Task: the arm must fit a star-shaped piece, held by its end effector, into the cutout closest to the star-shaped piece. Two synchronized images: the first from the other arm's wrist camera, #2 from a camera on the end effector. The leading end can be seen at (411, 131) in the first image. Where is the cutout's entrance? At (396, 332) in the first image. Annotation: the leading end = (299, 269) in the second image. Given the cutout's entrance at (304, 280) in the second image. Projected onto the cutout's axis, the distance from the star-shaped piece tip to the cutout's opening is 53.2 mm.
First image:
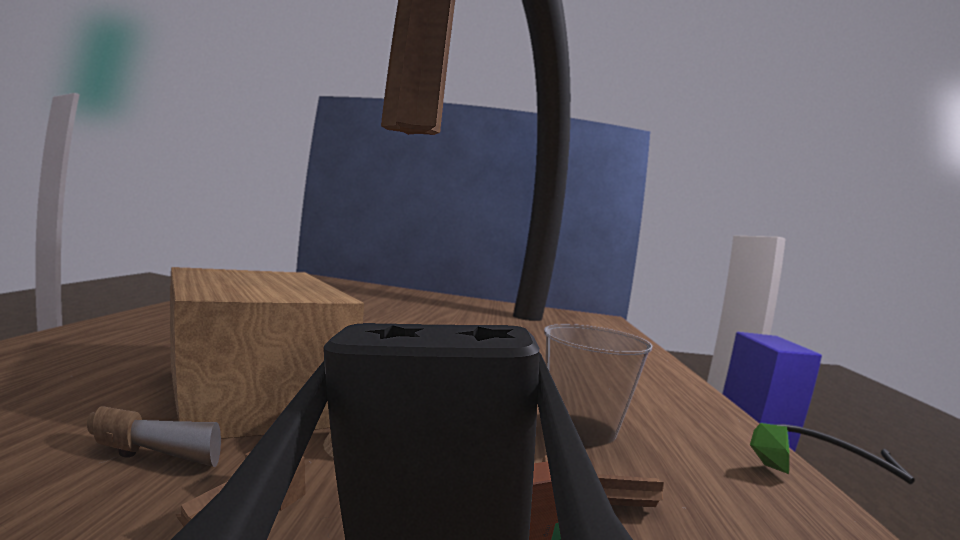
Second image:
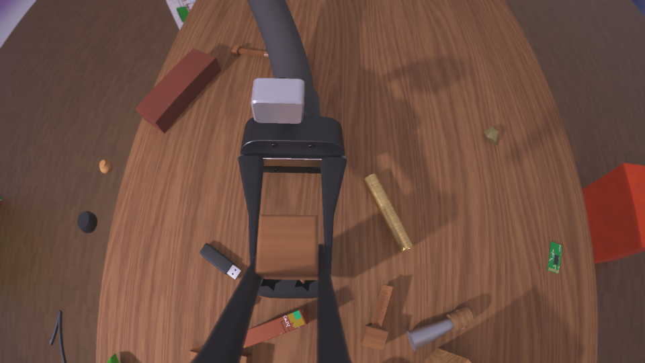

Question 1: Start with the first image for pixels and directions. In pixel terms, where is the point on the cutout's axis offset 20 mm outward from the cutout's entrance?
(395, 257)

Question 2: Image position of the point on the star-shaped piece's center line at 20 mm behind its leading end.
(420, 59)

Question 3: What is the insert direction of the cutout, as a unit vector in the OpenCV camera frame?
[-0.01, 1.00, 0.09]

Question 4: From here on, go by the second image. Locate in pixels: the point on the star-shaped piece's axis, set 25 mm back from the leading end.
(296, 262)

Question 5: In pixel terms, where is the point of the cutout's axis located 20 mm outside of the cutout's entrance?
(305, 277)

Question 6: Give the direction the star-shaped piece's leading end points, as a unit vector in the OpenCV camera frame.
[0.00, 0.42, 0.91]

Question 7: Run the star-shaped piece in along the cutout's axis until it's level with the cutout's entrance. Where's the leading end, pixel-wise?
(298, 277)

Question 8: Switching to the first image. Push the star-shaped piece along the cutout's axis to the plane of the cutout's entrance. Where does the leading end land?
(411, 333)

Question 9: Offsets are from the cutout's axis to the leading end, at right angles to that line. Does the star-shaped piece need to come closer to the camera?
No.

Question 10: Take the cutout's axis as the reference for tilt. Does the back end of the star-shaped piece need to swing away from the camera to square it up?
Yes

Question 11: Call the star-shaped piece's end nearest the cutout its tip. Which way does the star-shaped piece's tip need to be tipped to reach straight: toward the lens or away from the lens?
Toward the lens, by 3°.

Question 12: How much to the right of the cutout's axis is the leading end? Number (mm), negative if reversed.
4

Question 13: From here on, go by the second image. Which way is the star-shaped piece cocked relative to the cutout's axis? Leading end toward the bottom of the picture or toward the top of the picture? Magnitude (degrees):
2° down

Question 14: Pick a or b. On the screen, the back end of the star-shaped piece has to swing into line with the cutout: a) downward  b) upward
a

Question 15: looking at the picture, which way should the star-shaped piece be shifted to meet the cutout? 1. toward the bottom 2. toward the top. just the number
1
